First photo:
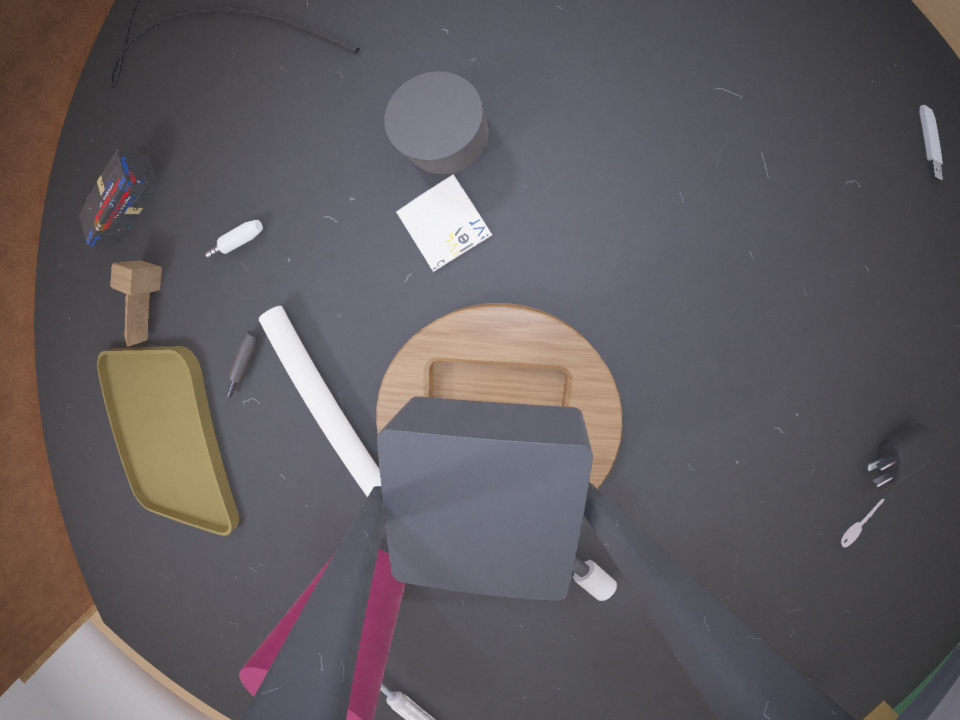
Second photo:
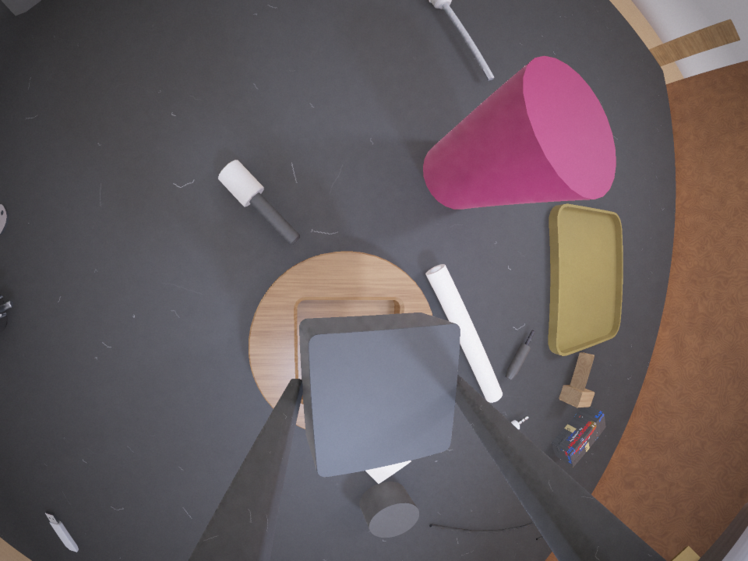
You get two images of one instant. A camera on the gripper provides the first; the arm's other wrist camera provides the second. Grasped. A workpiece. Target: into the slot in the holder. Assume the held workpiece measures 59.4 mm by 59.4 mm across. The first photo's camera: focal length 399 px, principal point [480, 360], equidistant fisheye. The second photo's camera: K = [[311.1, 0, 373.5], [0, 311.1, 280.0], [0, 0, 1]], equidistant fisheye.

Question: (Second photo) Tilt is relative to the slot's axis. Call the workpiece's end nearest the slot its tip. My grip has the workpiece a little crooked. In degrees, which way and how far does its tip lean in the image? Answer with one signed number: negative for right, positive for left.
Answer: 2°
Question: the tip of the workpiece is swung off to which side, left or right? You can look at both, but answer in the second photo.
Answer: left
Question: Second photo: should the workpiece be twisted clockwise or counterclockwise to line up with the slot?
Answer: clockwise
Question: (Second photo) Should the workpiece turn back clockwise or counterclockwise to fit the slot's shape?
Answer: clockwise
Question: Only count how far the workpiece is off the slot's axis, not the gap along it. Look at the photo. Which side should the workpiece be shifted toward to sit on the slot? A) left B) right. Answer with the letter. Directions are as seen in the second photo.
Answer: B
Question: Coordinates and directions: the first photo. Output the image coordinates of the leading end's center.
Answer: [491, 479]
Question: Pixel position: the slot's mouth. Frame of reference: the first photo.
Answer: [493, 431]
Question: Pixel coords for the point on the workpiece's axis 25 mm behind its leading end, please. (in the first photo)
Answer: [481, 520]
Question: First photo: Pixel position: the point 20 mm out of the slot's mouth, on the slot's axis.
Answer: [490, 451]
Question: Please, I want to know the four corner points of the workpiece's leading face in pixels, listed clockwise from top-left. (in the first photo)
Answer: [407, 395], [584, 407], [564, 548], [415, 532]
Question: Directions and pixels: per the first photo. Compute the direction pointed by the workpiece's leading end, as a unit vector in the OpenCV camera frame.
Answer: [0.15, -0.24, 0.96]
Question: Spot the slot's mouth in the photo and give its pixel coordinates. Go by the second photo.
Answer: [350, 352]
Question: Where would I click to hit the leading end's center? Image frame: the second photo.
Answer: [366, 378]
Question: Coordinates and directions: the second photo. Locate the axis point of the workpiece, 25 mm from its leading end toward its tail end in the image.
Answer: [386, 400]
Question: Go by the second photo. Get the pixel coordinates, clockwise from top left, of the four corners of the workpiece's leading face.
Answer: [298, 318], [426, 311], [420, 422], [306, 441]
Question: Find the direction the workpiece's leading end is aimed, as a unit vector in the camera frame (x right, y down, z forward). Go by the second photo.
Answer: [-0.33, -0.06, 0.94]
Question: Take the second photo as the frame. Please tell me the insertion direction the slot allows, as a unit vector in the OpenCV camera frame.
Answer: [-0.29, -0.06, 0.95]
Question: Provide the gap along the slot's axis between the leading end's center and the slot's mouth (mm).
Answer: 42.5 mm
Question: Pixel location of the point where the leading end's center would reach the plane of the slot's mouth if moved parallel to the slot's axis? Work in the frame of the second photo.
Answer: [346, 352]
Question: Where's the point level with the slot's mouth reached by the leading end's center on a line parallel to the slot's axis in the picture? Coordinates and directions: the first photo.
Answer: [498, 431]
